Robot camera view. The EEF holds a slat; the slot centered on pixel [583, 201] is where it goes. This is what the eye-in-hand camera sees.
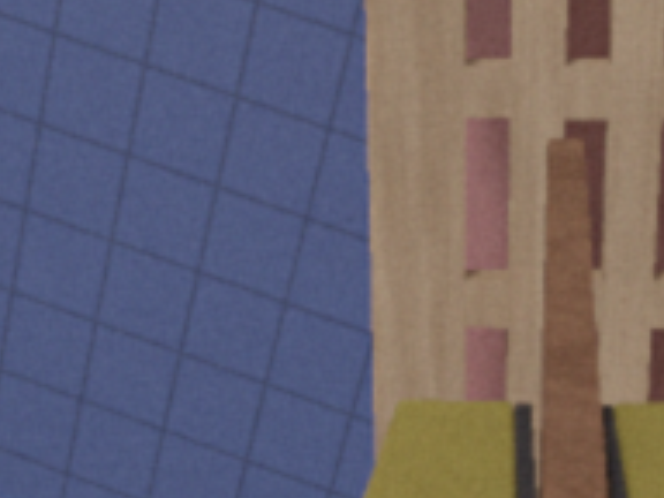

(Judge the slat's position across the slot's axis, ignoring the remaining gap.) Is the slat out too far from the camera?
No
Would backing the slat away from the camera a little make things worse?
No
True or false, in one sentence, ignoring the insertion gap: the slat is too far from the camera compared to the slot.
False, it is not too far from the camera.
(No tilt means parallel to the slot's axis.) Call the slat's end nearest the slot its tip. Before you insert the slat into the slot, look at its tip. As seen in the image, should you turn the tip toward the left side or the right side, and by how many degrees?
The left side, 2 degrees
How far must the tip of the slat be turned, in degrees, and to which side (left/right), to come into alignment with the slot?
2 degrees, left
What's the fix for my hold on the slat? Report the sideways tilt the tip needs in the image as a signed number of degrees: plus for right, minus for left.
-2°
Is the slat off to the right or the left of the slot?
It's off to the left.
